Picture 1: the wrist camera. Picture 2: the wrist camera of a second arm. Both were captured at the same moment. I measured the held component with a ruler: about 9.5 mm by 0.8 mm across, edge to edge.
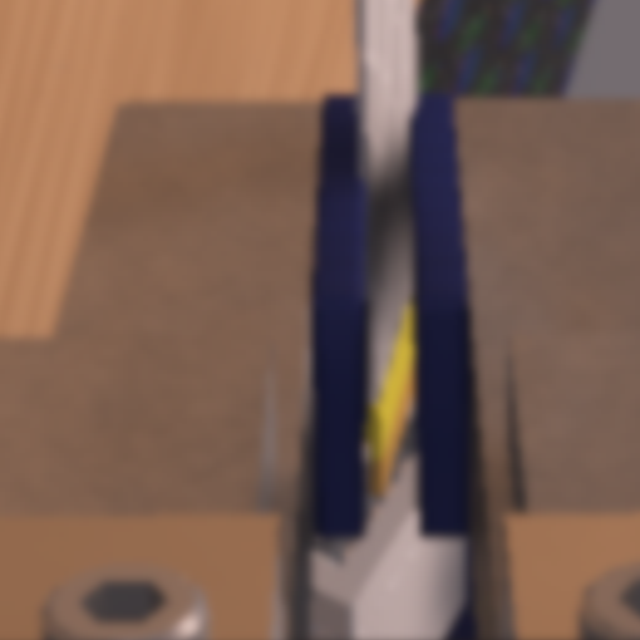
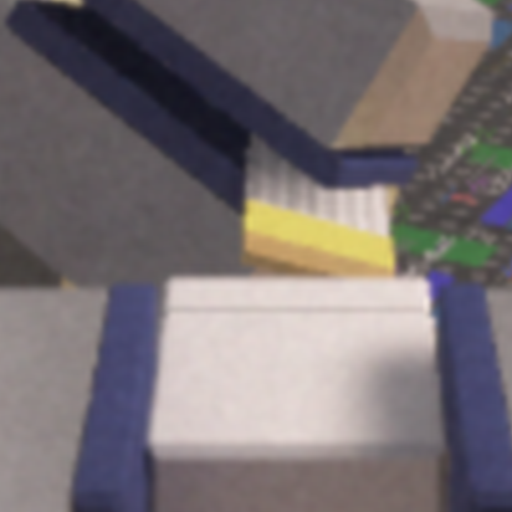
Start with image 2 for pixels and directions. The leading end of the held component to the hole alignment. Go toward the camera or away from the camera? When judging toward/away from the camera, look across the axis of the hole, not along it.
away
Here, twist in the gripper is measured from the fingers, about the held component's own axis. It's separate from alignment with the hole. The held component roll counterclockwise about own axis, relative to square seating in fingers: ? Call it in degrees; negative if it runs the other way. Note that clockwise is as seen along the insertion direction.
-15
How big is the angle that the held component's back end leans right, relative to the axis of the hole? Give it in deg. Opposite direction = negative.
0
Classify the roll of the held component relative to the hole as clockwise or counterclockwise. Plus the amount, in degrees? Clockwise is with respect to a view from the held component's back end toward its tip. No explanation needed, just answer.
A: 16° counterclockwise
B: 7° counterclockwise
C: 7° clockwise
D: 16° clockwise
A
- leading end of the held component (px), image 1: (396,428)
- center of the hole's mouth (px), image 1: (368,485)
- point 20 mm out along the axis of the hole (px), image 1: (364,300)
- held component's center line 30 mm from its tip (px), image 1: (388,118)
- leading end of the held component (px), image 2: (319,277)
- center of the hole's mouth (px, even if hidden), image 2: (296,330)
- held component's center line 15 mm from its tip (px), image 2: (317,200)
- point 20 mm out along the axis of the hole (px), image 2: (296,218)
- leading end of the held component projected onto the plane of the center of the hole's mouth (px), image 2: (320,310)
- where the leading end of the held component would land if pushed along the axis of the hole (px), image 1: (396,477)
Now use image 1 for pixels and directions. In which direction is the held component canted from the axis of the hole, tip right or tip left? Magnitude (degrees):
right, 1°
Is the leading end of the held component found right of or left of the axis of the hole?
right
